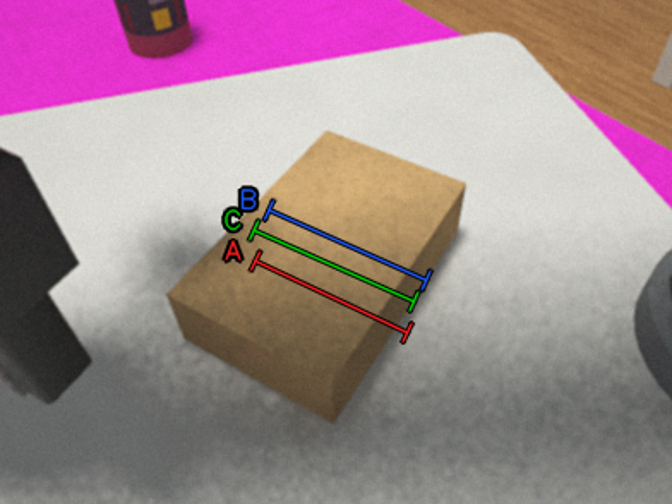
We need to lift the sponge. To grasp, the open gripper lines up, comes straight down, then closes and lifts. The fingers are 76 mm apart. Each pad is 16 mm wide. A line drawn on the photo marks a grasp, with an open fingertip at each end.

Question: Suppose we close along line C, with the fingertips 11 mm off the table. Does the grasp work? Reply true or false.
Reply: true
